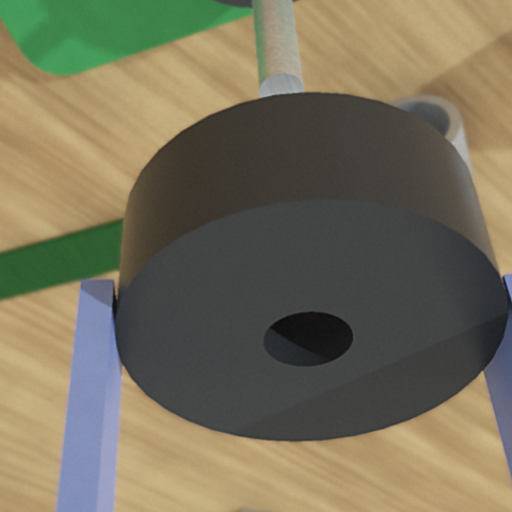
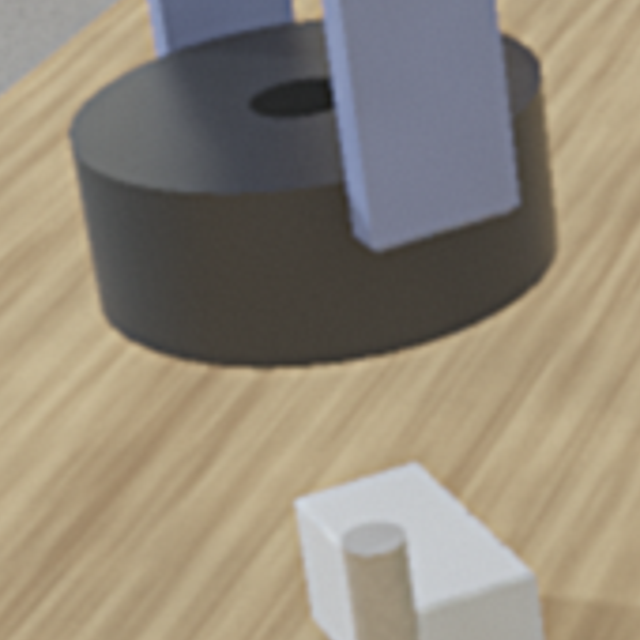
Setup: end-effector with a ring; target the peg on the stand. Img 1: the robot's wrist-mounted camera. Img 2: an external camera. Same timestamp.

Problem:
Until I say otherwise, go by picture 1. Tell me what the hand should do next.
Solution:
It's lined up and straight, so push it straight on.
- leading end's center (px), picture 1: (297,232)
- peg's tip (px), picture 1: (281,91)
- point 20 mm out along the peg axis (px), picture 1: (292,194)
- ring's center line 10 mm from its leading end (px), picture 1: (304,299)
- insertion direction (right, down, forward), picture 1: [0.00, -0.75, 0.66]
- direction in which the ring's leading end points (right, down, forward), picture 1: [0.01, -0.75, 0.66]
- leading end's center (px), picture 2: (327,266)
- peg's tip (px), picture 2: (373,537)
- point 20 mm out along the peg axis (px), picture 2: (344,337)
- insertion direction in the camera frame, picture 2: [0.15, 0.89, 0.44]
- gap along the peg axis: 27.0 mm
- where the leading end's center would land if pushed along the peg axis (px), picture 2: (366,539)
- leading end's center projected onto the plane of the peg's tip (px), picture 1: (281,87)
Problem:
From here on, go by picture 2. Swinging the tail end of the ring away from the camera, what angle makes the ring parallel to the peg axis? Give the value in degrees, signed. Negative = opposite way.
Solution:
0.6
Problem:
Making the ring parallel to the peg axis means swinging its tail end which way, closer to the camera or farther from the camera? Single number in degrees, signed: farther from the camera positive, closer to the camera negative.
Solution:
0.6
